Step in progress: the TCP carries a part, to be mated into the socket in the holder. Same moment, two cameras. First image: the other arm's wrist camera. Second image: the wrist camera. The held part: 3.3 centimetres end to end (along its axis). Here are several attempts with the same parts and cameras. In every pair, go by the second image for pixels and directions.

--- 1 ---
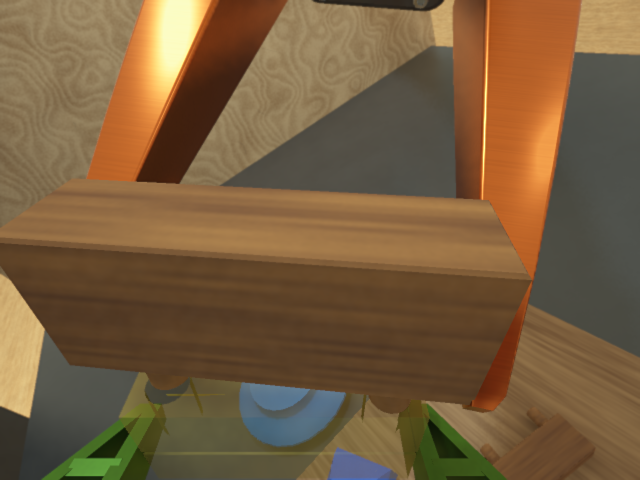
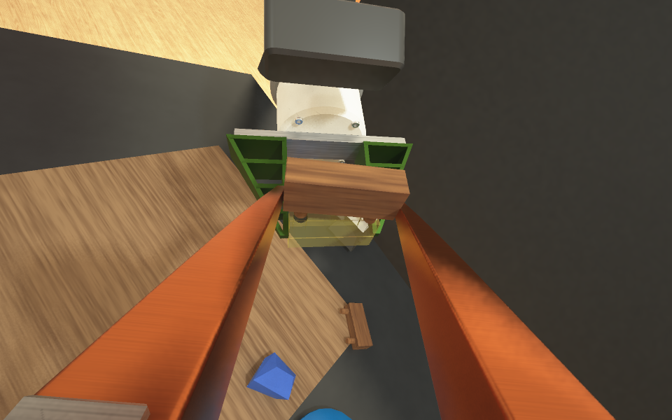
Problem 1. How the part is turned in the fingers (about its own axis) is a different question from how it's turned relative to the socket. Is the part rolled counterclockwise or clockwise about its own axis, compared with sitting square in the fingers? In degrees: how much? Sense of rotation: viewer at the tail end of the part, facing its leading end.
Counterclockwise, 5°
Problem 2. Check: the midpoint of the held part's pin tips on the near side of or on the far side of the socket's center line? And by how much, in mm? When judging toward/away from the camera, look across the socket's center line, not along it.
0 mm
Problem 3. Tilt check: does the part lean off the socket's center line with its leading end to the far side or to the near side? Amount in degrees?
0°
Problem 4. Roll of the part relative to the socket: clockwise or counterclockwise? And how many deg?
Clockwise, 6°

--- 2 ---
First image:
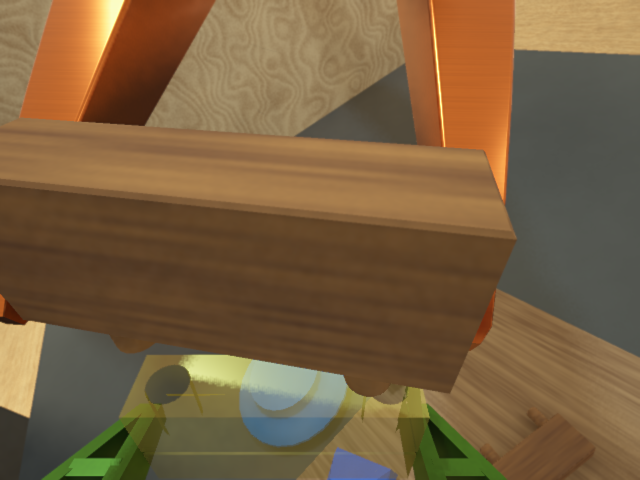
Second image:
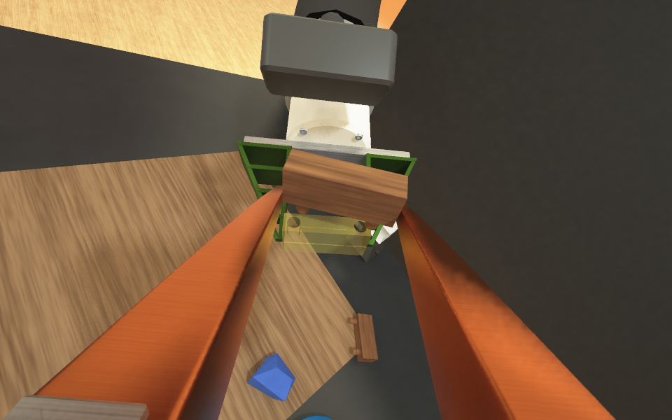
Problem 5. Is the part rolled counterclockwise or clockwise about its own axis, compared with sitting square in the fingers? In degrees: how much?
Clockwise, 7°
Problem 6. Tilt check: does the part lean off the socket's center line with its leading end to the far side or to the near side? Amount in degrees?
Near side, 3°
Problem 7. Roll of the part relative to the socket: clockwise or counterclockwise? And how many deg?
Clockwise, 11°
